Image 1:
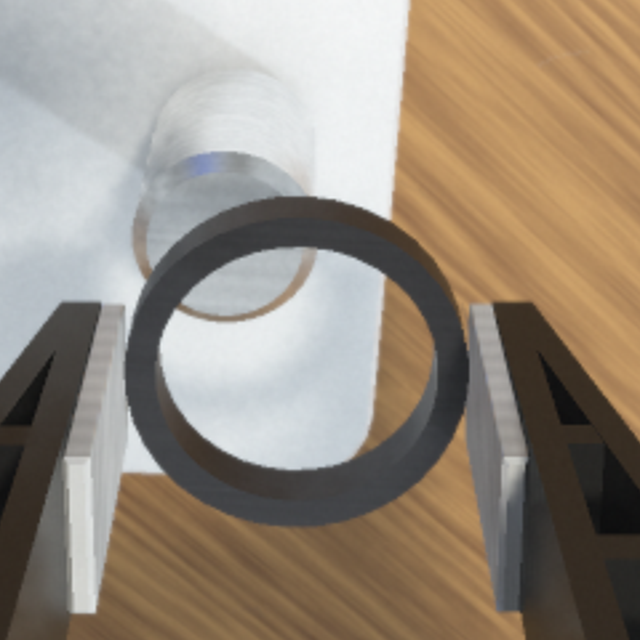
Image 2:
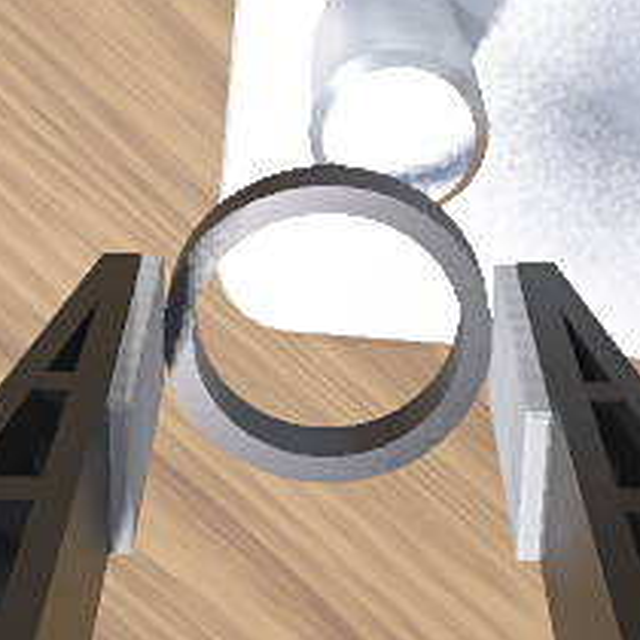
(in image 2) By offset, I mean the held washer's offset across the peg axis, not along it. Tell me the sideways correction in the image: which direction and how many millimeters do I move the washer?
Right, 9.5 mm
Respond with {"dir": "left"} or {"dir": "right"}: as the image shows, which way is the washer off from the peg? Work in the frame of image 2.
{"dir": "left"}
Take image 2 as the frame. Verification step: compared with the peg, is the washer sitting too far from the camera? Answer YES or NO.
YES
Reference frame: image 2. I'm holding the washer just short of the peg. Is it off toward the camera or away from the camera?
It's off away from the camera.
